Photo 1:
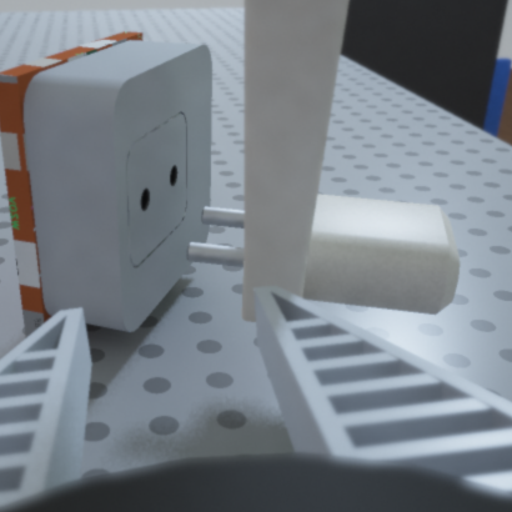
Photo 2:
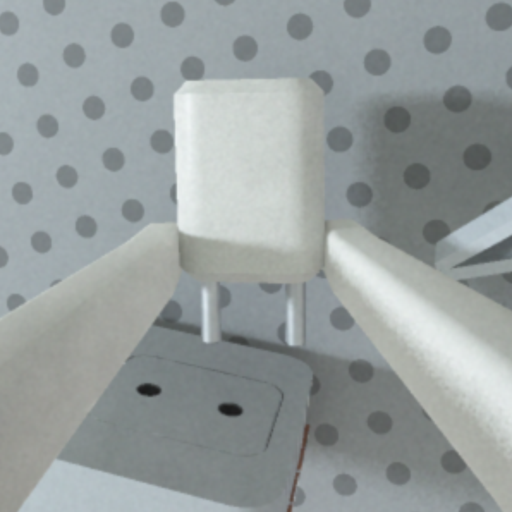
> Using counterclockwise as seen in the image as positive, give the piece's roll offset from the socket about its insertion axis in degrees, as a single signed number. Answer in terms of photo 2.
4
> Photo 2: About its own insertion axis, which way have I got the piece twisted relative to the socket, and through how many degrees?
Counterclockwise, through 4 degrees.
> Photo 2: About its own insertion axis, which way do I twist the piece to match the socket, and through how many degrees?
Clockwise, through 4 degrees.
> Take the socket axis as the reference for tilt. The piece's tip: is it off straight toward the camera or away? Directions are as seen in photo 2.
Toward, by 4°.
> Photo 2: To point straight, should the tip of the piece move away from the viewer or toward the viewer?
away
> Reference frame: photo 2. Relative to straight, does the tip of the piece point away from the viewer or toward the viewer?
toward
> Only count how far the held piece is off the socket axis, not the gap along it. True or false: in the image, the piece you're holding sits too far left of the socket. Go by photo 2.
False
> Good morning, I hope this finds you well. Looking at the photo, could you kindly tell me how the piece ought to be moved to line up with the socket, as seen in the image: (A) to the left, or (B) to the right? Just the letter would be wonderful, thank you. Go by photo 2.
A
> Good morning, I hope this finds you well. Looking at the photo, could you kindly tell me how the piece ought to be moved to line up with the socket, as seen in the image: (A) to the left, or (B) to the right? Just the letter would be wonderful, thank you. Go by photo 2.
A
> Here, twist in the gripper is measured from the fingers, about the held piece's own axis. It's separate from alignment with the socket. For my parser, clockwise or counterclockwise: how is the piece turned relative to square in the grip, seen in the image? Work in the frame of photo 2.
clockwise
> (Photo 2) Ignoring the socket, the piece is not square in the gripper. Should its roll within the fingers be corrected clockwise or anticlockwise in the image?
Anticlockwise
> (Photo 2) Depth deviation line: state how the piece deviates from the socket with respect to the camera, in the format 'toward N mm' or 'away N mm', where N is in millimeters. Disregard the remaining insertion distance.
away 3.5 mm
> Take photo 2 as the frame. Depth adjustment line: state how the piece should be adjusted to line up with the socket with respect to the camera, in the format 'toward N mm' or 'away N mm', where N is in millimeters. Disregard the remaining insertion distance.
toward 3.5 mm
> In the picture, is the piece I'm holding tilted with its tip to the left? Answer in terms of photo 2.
No
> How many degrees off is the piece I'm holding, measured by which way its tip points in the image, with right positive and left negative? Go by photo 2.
9°
